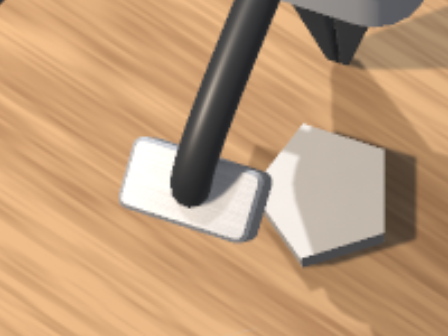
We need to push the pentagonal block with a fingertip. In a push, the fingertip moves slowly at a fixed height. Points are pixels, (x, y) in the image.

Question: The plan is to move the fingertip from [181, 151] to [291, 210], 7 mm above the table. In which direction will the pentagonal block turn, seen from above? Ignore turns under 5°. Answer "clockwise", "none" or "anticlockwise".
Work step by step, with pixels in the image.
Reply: In the image, it goes mostly right.
The center of mass is at [325, 196].
The push's line passes below the center of mass.
Pushing right, below the center of mass, turns it counterclockwise.
Answer: anticlockwise
